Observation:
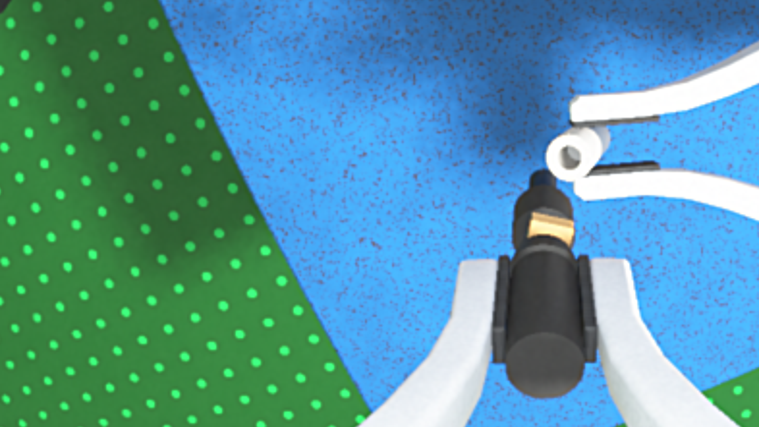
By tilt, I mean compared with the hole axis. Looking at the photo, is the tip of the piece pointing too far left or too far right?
It's pointing too far left.

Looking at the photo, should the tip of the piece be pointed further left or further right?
It should be pointed further right.

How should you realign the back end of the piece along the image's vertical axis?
Tilt it up
